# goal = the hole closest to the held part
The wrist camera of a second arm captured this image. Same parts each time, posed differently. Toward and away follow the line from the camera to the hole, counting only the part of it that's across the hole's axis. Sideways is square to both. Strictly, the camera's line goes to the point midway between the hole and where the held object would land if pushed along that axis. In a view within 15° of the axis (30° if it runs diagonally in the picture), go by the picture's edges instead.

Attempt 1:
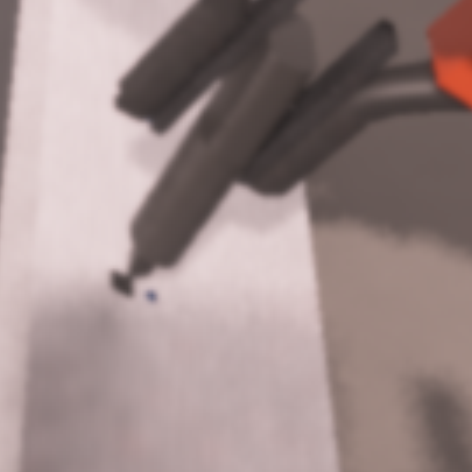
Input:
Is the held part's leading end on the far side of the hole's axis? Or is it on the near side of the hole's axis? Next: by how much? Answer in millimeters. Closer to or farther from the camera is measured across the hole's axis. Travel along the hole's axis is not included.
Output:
0.0 mm

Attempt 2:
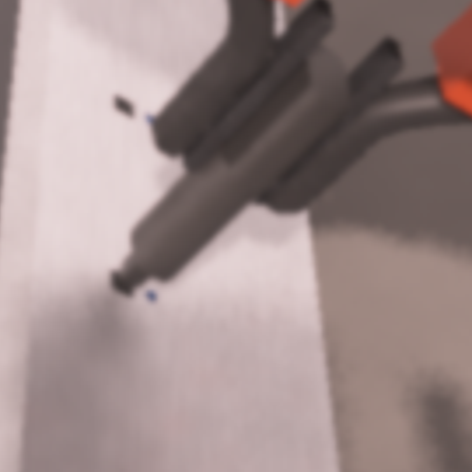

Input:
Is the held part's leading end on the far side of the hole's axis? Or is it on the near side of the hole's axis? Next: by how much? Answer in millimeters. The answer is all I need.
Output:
0.0 mm

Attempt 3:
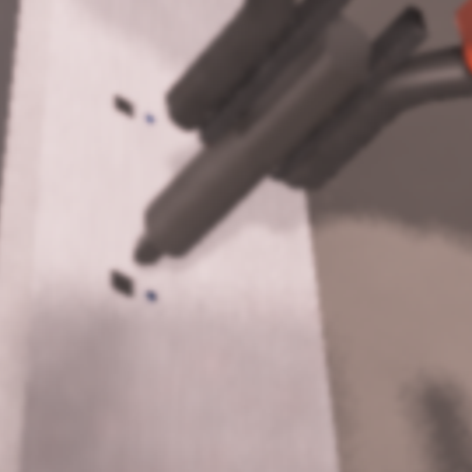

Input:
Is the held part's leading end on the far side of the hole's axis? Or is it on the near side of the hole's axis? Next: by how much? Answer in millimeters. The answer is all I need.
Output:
1.1 mm to the near side

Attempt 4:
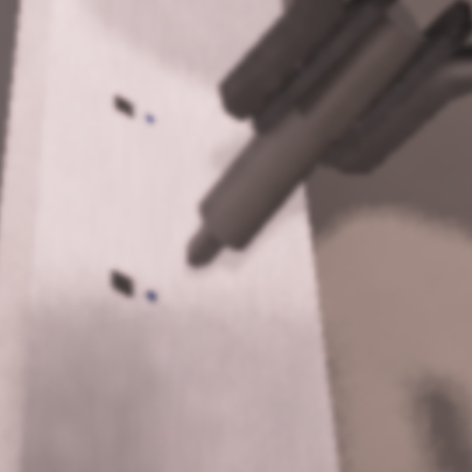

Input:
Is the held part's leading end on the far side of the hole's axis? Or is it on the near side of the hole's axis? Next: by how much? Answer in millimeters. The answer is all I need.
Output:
2.9 mm to the far side

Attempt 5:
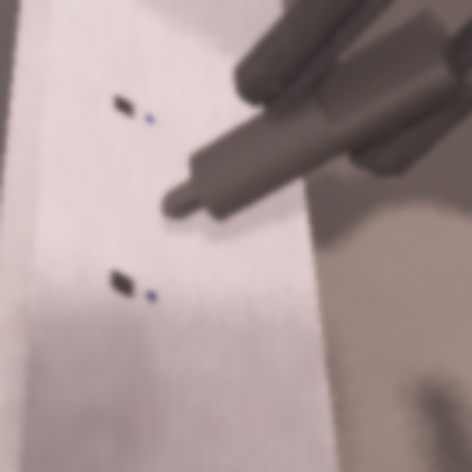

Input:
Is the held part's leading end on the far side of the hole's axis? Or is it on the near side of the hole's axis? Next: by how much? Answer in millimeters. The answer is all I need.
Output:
4.7 mm to the far side
